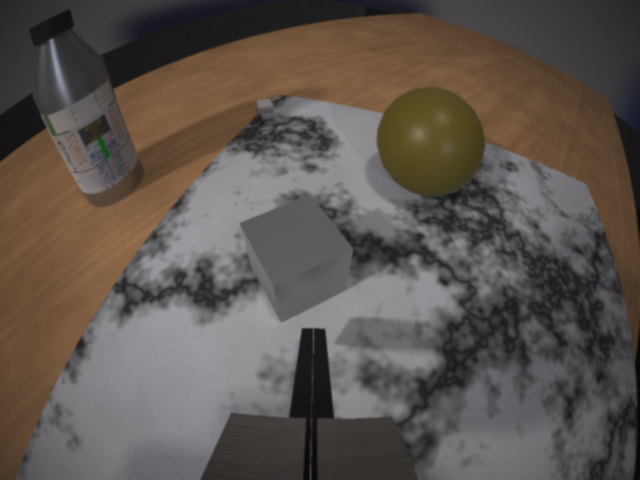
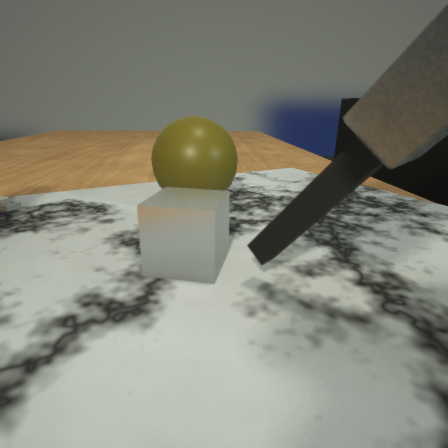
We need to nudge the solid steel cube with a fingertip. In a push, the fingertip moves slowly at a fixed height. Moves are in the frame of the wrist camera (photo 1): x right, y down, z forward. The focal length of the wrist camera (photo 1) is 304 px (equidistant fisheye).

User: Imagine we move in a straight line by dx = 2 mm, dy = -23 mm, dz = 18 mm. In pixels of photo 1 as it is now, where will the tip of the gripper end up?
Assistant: [317, 281]

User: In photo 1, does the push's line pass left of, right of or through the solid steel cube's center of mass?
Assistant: Right of it

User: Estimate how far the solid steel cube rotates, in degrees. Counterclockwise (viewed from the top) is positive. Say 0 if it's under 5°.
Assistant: 11
